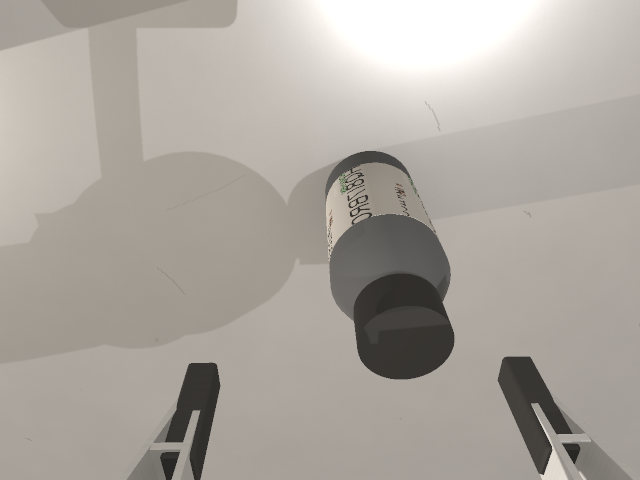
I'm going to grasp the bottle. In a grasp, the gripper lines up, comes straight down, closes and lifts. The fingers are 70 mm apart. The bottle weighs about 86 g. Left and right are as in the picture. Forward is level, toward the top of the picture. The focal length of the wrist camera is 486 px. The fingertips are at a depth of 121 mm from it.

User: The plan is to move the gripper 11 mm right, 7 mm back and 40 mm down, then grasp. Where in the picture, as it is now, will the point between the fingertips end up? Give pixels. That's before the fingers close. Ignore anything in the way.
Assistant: [380, 298]

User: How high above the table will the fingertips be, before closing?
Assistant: 83 mm

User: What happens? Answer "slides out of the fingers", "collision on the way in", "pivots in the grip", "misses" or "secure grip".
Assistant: secure grip
